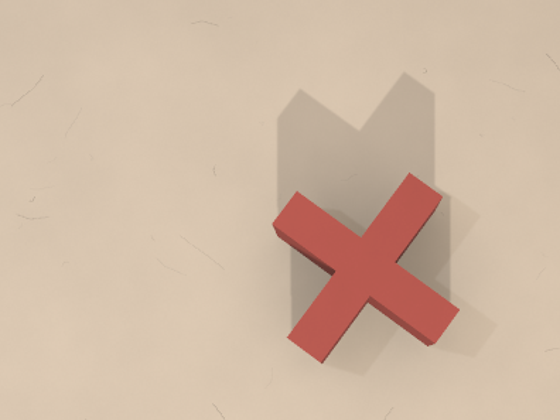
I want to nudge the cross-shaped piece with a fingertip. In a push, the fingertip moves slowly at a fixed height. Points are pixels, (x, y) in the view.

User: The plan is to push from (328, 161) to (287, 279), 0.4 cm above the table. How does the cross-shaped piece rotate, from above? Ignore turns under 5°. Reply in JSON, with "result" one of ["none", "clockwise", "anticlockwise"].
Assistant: {"result": "anticlockwise"}
